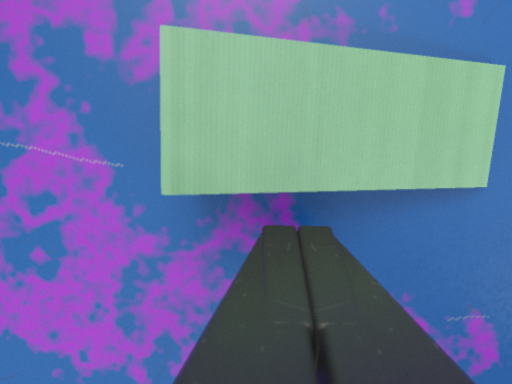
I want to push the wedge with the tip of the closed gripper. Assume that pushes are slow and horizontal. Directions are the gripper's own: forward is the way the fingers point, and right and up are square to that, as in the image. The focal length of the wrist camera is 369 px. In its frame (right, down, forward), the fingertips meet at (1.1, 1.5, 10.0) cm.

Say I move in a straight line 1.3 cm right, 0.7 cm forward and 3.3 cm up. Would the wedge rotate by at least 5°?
Yes
